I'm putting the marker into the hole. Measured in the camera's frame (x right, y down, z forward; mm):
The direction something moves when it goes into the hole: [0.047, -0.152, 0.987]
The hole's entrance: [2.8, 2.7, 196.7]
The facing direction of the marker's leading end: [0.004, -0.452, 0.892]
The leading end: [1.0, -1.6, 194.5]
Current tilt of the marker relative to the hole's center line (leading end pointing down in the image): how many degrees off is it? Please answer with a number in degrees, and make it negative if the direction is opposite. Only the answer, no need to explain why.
-18
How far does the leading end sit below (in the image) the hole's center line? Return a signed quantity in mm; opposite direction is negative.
-4.7
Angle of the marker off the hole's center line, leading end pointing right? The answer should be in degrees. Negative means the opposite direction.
-2
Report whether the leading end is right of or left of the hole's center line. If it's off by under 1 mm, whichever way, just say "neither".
Left
